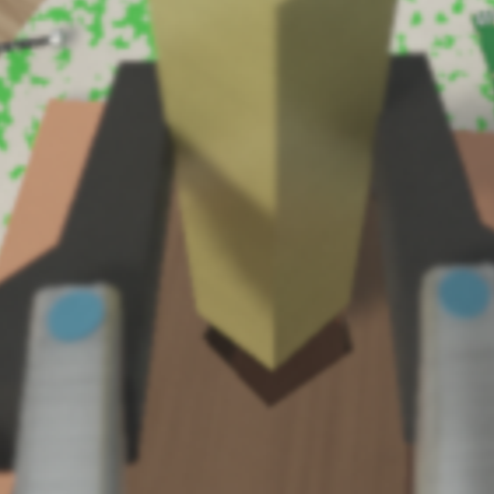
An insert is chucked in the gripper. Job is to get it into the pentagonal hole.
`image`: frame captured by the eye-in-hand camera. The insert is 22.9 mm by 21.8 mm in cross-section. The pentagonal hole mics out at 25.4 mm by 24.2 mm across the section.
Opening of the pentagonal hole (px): (281, 316)
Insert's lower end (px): (273, 280)
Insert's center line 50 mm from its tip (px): (274, 147)
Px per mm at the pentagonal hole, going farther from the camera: 6.5
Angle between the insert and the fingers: 65°
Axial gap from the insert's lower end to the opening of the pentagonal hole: 1.9 cm
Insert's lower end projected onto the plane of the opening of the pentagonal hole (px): (279, 322)

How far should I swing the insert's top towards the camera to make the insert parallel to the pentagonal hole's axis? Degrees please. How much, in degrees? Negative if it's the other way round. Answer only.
-3

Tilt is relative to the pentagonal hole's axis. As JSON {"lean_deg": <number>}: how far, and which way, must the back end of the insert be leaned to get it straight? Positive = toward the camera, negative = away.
{"lean_deg": -3}

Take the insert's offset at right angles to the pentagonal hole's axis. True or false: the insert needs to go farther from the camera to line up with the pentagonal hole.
True

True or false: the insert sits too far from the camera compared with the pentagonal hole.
False

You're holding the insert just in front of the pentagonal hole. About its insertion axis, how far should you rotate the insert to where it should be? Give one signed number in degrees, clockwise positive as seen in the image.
+8°

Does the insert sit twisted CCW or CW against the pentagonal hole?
It sits twisted 8° CCW.

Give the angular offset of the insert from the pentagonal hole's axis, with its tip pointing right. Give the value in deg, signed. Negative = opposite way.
-3

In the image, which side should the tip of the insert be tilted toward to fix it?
Right
